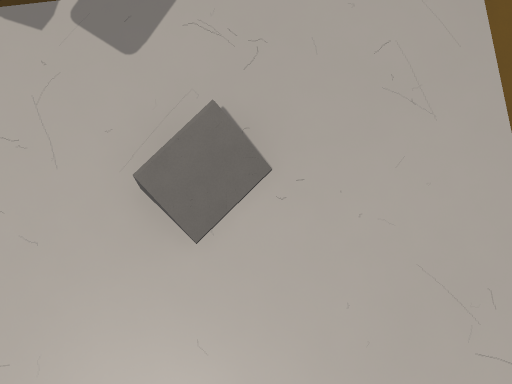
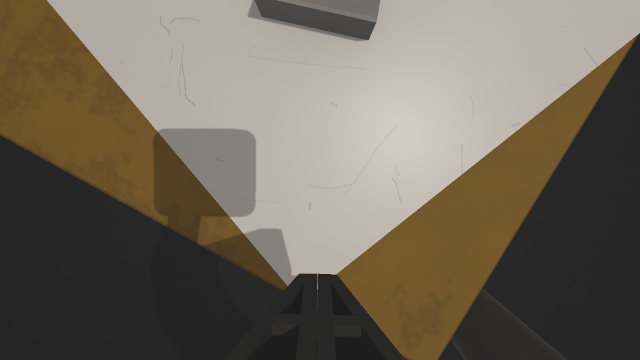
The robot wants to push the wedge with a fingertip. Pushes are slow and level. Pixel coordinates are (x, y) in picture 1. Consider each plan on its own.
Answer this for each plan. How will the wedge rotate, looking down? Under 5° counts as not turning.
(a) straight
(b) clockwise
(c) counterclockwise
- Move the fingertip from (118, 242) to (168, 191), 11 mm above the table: a
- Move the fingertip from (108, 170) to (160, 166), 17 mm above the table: c
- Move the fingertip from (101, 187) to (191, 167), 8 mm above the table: c
